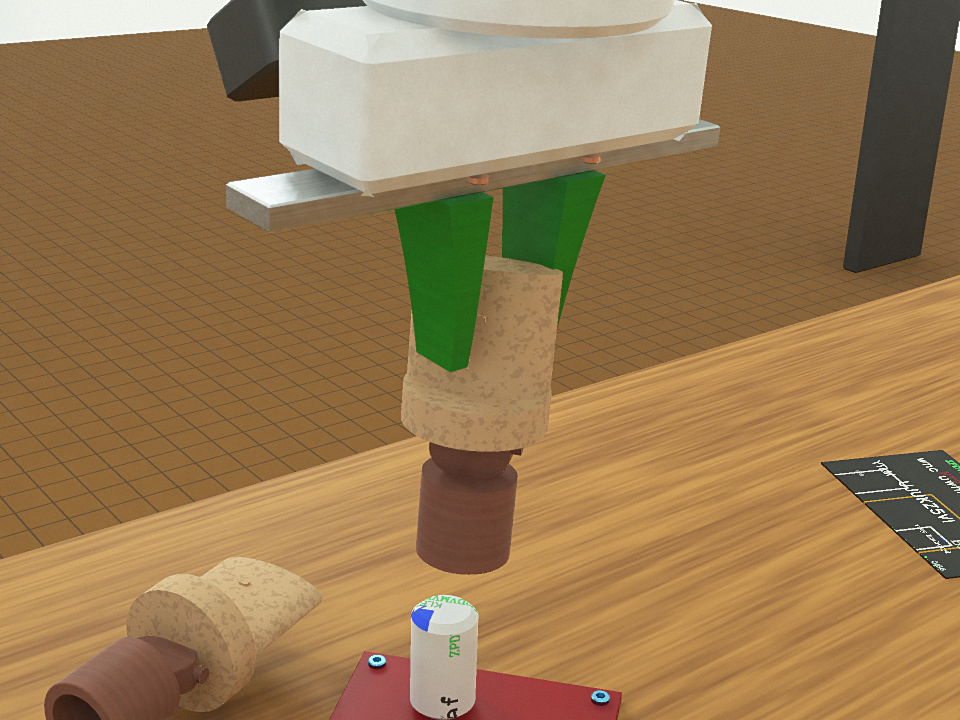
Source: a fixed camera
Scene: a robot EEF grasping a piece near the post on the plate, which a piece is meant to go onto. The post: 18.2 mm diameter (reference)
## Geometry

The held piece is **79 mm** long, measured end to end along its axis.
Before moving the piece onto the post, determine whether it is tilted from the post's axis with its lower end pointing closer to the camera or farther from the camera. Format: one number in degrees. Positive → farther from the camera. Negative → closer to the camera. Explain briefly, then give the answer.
If it were straight, the piece would be seen about 59° from end-on
It's seen about 62° from end-on
Its back end leans 62 - 59 = 3° farther from the camera, so its lower end points closer to the camera
Answer: -3
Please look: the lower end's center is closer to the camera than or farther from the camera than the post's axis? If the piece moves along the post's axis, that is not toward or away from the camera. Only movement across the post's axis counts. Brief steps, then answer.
Lower end at (462, 551), post at (444, 609)
Gap along the axis ≈ 18.9 mm
Pushed straight on, it lands at (460, 612)
Its miss has a component of 3.0 px closer to the camera
Scale that way ≈ 2.08 px/mm
Offset = 3.0 / 2.08 = 1.4 mm
Answer: Closer
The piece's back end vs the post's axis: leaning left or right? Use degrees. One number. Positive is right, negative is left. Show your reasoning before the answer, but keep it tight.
Lower end at (462, 551)
50 mm back along its center line: (478, 374)
If it were straight, that would be at (468, 377)
The difference has a component of 10.2 px right
At about 4.02 px/mm, that's 10.2 / 4.02 = 2.5 mm
Its back end leans asin(2.5 / 50) = 3° that way, so its lower end points left
Answer: +3
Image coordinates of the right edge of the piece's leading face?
(509, 555)
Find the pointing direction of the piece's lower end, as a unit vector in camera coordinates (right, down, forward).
[-0.08, 0.93, 0.35]
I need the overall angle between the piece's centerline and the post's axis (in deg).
4°
